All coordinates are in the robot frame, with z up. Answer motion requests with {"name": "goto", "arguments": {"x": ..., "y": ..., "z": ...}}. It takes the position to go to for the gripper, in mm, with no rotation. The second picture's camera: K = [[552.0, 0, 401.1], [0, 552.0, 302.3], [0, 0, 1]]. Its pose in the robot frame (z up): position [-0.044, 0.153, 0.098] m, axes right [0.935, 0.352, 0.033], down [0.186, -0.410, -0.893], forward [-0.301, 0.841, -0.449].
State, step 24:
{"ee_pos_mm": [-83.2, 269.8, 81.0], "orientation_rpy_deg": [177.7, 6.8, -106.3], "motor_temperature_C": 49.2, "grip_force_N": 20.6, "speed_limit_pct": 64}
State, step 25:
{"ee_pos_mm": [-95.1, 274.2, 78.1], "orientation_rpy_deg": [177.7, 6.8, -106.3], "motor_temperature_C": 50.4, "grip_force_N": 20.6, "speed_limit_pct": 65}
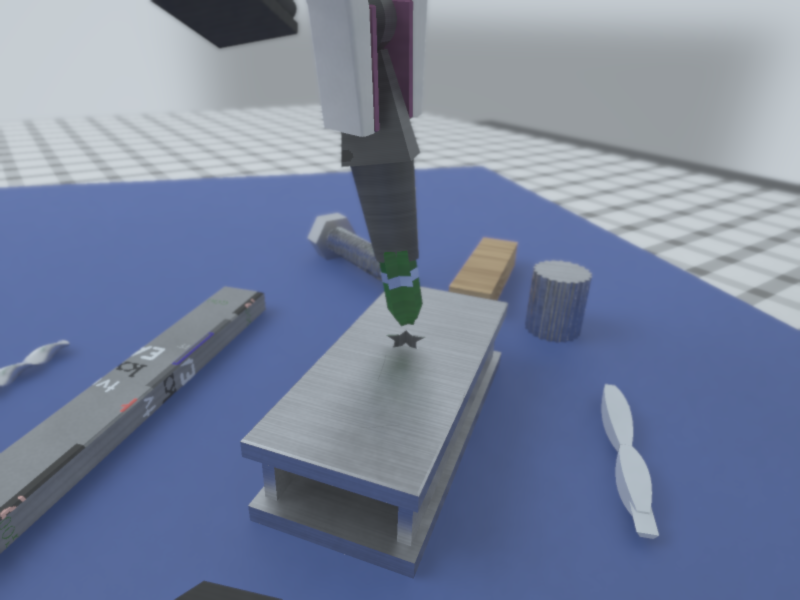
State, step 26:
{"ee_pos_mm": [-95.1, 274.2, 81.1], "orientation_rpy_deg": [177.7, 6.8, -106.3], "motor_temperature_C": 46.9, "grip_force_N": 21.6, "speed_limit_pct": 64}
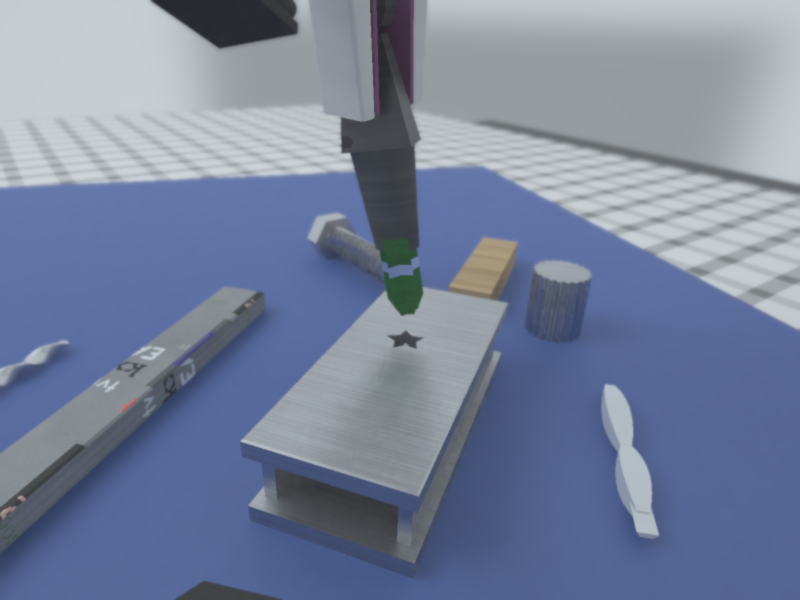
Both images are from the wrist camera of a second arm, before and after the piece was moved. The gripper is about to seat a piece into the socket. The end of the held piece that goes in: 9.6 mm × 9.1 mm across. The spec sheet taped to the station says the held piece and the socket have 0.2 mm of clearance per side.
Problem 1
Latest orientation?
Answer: [177.7, 6.8, -106.3]

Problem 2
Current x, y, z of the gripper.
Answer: [-95.1, 274.2, 81.1]

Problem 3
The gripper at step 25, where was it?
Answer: [-95.1, 274.2, 78.1]

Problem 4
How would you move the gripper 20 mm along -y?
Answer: {"name": "goto", "arguments": {"x": -95.1, "y": 254.2, "z": 81.1}}
